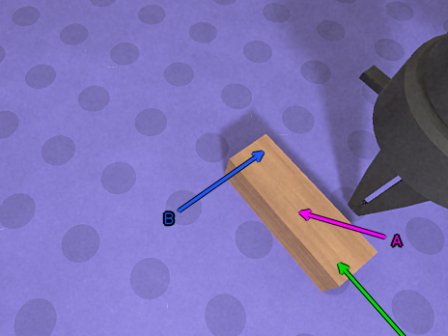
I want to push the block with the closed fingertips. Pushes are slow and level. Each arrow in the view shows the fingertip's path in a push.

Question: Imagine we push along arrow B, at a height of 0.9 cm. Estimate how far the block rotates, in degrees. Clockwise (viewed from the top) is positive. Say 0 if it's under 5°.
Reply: 29
